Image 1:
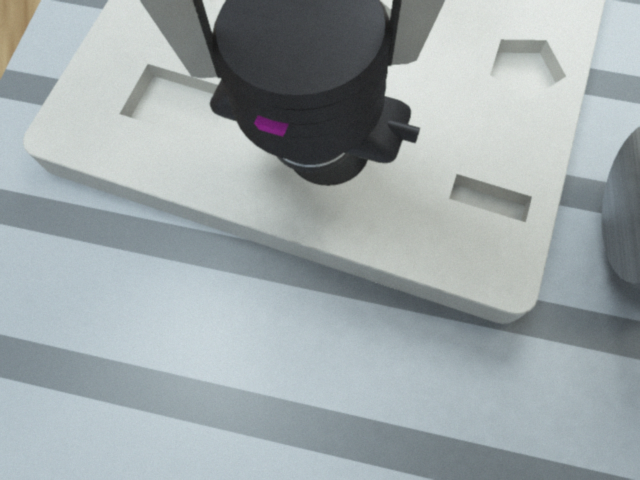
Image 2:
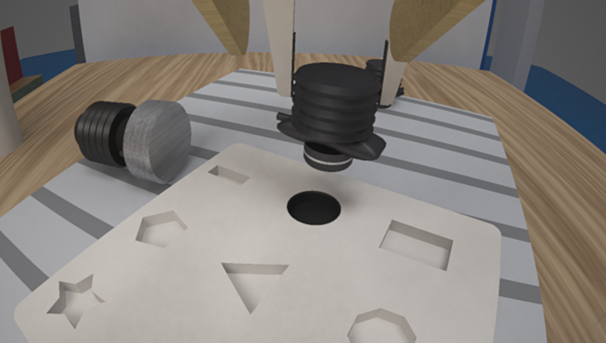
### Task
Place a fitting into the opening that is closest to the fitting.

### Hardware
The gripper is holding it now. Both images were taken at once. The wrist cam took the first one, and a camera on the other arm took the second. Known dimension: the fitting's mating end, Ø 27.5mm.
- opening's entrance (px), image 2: [314, 206]
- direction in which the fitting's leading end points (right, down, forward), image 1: [0.03, 0.36, 0.93]
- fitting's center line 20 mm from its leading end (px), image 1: [308, 98]

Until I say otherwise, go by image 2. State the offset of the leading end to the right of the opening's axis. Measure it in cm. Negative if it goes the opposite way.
+0.52

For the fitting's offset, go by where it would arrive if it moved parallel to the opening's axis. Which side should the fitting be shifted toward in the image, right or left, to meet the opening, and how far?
Left, 5.2 mm
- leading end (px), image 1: [312, 136]
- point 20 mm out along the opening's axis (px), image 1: [327, 117]

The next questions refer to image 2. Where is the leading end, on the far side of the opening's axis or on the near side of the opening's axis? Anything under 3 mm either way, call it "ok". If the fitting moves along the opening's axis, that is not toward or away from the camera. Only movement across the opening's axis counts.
far side

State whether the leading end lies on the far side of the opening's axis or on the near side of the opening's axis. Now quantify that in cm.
1.09 cm to the far side
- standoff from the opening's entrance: 2.60 cm

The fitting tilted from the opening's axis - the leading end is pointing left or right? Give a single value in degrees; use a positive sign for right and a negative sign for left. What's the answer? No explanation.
-1
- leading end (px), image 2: [327, 158]
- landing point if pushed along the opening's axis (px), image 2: [324, 196]
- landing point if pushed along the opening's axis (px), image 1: [315, 174]
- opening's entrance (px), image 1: [328, 147]
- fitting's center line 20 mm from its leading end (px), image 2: [331, 126]
